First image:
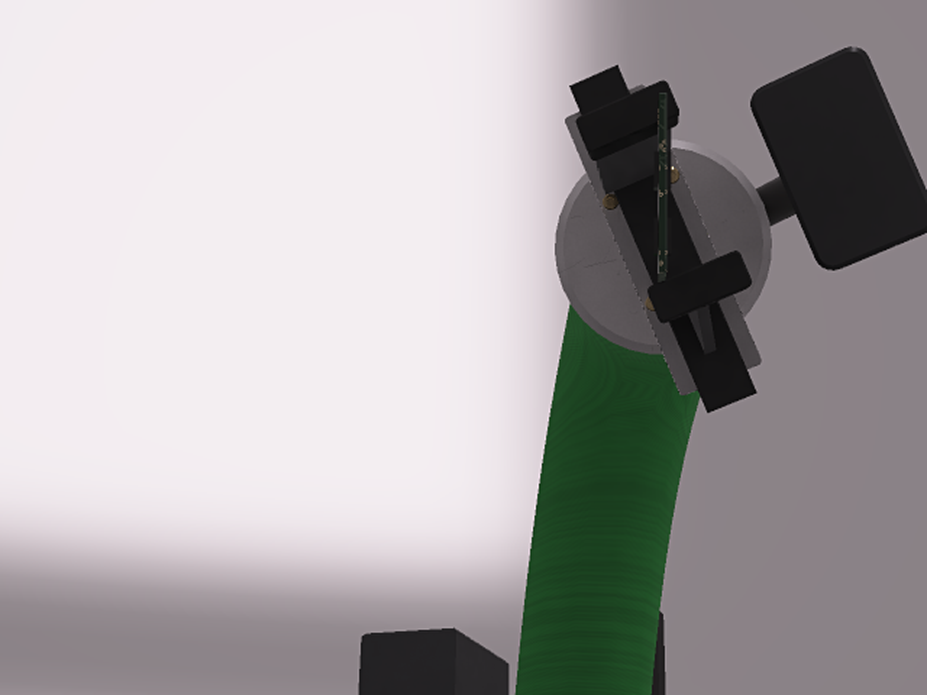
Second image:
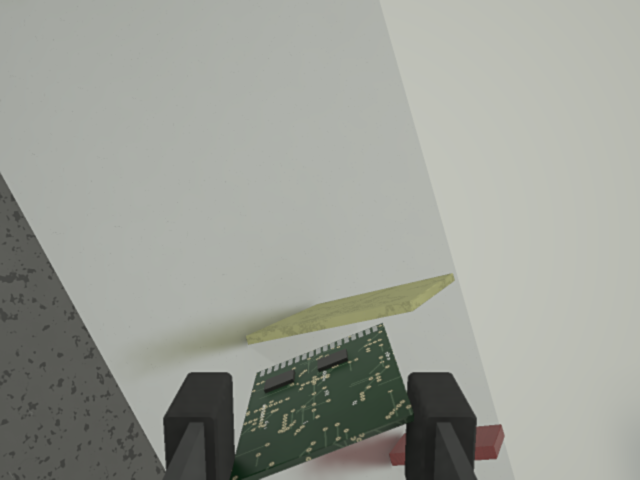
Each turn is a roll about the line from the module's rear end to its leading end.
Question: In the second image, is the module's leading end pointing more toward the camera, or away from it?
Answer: Away
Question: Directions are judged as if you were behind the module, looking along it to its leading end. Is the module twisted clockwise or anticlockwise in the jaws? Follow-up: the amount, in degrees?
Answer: Anticlockwise, 23°
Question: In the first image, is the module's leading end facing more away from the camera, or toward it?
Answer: Toward
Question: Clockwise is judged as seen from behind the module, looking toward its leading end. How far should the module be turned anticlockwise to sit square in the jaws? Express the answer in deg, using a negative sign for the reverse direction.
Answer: -23
